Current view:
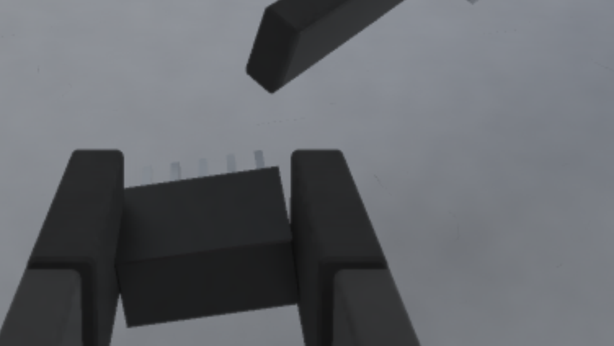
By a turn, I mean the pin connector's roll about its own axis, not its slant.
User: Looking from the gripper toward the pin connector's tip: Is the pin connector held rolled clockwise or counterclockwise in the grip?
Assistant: Counterclockwise
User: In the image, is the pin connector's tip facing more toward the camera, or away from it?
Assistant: Away
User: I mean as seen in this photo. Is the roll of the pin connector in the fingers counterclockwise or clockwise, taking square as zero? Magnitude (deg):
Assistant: 9 deg counterclockwise
